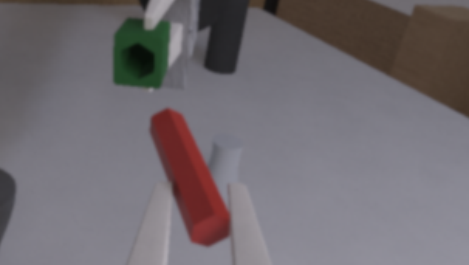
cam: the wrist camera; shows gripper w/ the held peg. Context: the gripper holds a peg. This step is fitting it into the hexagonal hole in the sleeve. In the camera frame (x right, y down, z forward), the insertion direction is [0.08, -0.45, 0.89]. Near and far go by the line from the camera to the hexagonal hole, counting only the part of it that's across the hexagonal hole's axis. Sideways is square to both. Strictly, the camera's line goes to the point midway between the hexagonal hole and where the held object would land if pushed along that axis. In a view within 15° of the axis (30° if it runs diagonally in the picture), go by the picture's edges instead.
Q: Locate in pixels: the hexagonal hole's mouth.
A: (137, 61)

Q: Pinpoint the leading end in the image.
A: (165, 122)

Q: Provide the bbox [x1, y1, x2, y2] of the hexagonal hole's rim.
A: [120, 43, 154, 79]

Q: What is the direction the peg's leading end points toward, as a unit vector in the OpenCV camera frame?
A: [-0.29, -0.60, 0.75]

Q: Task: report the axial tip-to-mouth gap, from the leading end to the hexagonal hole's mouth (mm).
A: 14.3 mm

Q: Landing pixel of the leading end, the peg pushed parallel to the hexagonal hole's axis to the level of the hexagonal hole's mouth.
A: (170, 109)

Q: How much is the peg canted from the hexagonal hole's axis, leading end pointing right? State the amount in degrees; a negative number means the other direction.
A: -24.0

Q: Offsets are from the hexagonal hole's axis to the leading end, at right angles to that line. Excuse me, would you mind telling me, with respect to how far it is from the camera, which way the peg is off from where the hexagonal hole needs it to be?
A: Too far from the camera

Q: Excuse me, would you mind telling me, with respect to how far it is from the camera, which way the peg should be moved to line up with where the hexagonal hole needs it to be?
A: Nearer the camera

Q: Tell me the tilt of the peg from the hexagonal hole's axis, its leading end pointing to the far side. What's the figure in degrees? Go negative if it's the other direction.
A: -2.8
